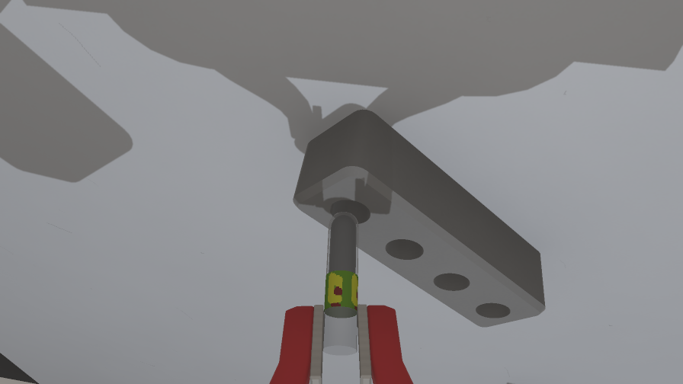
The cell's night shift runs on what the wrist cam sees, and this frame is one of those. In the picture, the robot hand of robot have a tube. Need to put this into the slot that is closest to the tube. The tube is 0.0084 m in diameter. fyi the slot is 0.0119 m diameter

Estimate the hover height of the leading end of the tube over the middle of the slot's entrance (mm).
2.6 mm
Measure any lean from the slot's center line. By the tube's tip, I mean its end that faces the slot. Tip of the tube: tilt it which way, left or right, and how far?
7° to the right
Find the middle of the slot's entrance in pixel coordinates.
(350,212)
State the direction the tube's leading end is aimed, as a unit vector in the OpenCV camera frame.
[0.03, -0.84, 0.54]
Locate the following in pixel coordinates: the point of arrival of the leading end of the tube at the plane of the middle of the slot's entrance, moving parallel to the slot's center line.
(345,206)
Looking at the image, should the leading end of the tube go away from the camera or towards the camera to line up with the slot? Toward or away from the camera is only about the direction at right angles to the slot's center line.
away
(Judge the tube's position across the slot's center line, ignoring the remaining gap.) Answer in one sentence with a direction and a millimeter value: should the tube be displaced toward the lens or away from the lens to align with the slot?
It should be displaced 2.4 mm away from the lens.
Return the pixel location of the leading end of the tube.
(344,213)
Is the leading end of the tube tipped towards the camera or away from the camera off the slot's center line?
towards
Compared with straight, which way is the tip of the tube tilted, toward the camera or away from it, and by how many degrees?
Toward the camera, 4°
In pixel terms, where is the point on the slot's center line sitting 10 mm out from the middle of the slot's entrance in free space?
(344,241)
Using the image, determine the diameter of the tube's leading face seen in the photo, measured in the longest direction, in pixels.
14 px
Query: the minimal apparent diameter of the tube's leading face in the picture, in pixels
7 px
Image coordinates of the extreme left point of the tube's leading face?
(337,213)
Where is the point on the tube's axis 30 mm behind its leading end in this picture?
(340,316)
